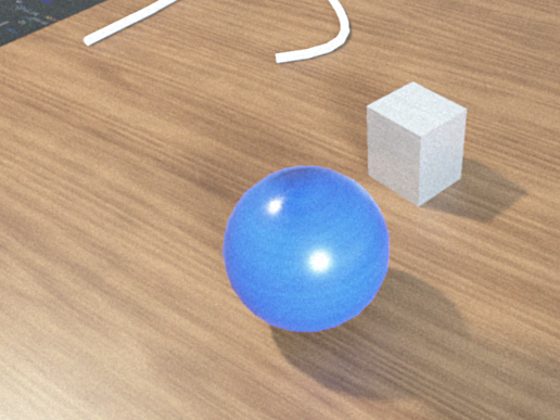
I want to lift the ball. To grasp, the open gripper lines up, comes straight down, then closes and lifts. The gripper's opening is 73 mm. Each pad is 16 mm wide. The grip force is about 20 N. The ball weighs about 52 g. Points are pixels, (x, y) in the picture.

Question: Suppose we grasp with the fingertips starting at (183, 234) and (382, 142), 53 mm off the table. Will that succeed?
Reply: No.
